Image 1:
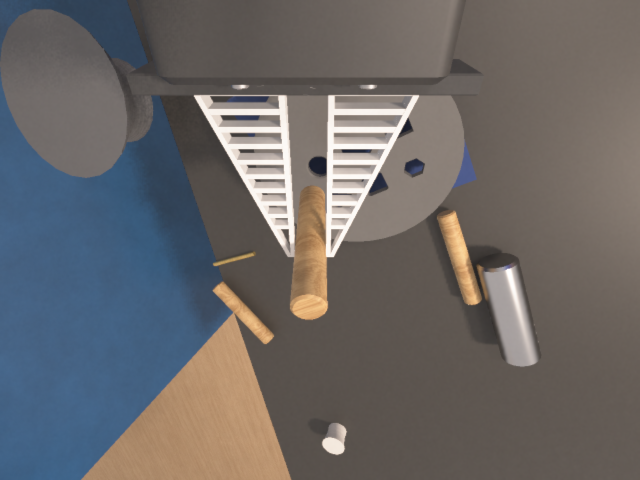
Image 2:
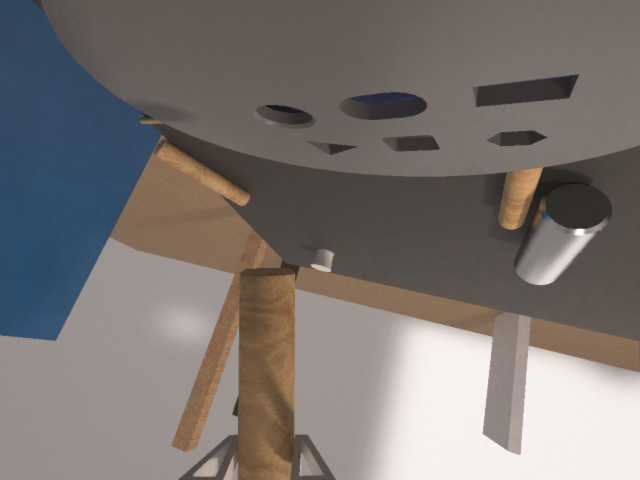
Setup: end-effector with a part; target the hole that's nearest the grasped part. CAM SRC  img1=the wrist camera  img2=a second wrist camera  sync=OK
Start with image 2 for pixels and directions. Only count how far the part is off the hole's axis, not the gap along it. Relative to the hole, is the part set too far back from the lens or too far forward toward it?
Too far forward toward the lens, 4.4 mm.

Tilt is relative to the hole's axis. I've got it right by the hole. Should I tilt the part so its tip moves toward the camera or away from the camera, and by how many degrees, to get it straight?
Tip toward the camera, 2.8°

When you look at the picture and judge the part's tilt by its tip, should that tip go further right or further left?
The tip should go further right.

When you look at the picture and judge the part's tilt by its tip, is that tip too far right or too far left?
The tip is too far left.

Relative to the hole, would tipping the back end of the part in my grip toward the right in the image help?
No
